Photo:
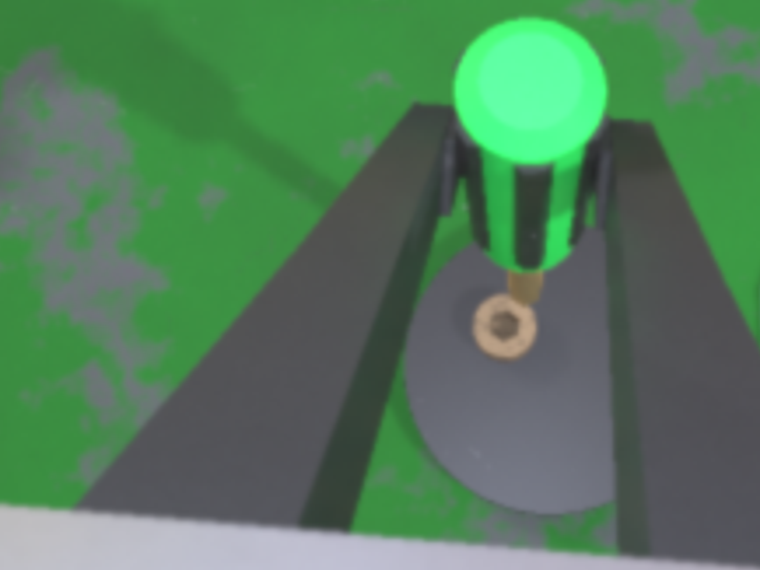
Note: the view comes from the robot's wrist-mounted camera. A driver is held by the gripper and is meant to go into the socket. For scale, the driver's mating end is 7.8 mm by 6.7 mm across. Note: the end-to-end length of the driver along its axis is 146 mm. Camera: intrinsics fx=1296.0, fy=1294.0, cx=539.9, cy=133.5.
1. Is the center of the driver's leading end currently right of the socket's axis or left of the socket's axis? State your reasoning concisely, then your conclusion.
Tip at (524, 291), socket at (504, 325)
Gap along the axis ≈ 43.2 mm
Pushed straight in, it lands at (523, 321)
Its miss has a component of 18.8 px right
Scale that way ≈ 3.81 px/mm
Offset = 18.8 / 3.81 = 4.9 mm
So: right
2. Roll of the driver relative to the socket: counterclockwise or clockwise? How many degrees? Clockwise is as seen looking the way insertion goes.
Unclear from this view: probably between 22° clockwise and 6° counterclockwise. I'd look again from closer, or from another side.
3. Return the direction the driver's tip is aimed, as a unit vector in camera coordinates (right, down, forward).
[-0.02, 0.29, 0.96]
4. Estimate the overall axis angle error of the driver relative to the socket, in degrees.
0
